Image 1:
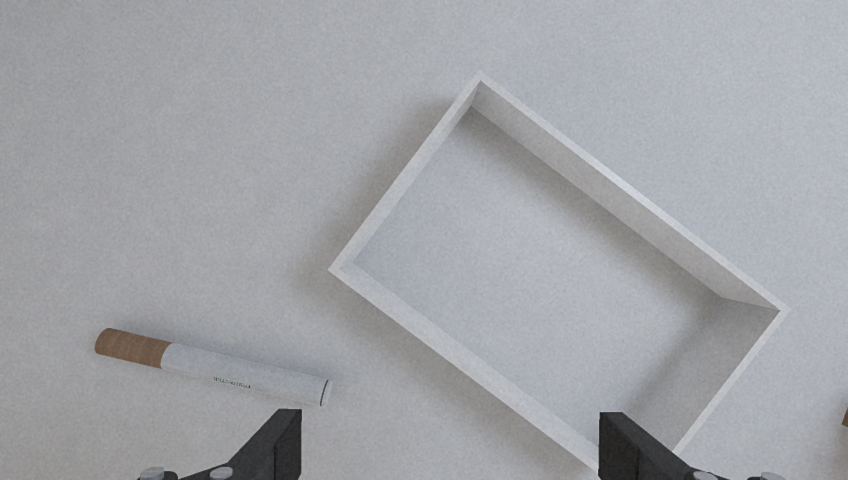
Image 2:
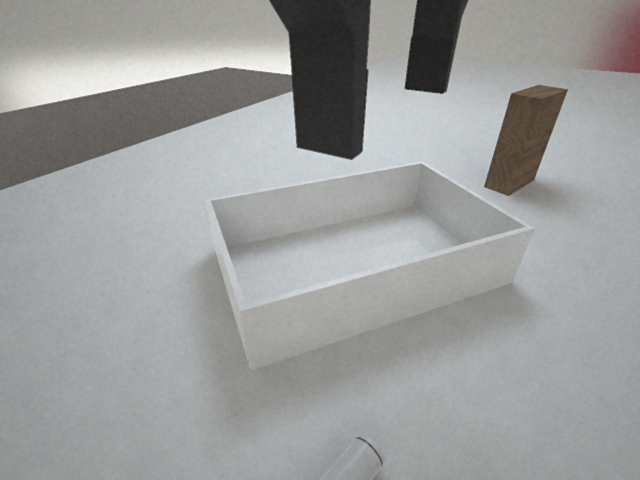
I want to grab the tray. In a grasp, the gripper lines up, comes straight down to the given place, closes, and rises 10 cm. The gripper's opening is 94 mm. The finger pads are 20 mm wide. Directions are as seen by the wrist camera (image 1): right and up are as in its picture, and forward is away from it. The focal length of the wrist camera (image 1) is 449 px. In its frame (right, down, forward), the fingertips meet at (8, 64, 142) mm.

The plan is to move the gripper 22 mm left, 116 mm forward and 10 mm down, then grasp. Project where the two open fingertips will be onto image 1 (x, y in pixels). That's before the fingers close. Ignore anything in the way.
(318, 368) and (481, 370)

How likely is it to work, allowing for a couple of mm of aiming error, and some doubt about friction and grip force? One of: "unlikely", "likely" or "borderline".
unlikely

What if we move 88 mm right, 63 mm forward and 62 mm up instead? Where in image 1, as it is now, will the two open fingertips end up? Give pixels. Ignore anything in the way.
(532, 243) and (737, 245)

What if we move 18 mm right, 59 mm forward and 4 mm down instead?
(378, 389) and (587, 392)

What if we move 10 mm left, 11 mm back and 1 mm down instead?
(256, 463) and (578, 466)

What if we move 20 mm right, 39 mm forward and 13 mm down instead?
(376, 430) and (609, 432)

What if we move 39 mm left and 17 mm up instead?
(179, 386) and (476, 389)

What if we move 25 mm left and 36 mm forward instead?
(263, 400) and (500, 402)

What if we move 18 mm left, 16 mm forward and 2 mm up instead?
(263, 413) and (530, 416)
